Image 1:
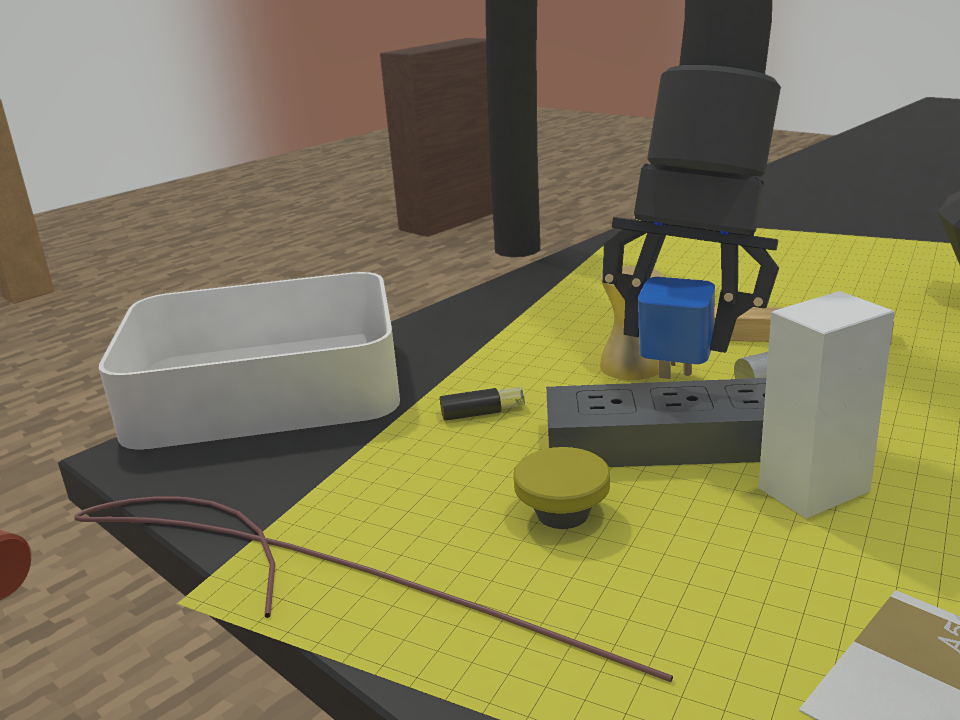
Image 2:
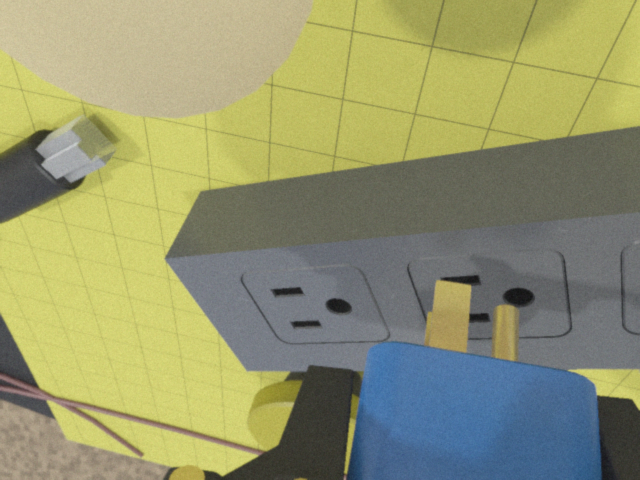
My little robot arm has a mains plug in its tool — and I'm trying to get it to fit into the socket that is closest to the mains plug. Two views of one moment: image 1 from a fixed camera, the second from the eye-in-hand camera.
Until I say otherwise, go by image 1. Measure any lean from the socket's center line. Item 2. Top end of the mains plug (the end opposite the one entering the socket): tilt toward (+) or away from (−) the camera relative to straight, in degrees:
10°

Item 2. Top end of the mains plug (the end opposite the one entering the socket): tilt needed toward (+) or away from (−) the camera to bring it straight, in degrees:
-10°

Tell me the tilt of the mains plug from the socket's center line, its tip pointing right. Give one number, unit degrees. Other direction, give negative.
1

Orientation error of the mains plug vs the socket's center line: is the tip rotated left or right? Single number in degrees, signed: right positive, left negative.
1

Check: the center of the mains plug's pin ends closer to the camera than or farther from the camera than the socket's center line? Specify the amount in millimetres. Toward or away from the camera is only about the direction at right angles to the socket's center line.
11 mm farther

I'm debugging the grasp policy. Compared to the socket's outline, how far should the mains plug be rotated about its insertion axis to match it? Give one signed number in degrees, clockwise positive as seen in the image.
-20°

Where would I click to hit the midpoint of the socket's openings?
(681, 398)

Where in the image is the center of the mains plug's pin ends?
(676, 372)

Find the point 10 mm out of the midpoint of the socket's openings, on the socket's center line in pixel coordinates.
(681, 382)

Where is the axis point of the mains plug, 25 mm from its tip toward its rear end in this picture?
(676, 335)

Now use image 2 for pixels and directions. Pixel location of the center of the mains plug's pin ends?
(475, 303)

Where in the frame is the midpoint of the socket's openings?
(490, 299)

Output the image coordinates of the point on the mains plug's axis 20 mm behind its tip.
(468, 404)

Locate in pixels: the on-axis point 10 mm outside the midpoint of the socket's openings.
(489, 337)

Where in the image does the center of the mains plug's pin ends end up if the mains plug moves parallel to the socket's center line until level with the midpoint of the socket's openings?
(476, 264)

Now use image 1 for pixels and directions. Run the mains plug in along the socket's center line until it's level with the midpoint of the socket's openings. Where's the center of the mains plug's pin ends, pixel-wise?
(676, 389)

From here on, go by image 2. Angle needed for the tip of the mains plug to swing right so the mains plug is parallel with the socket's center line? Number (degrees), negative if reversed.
-1
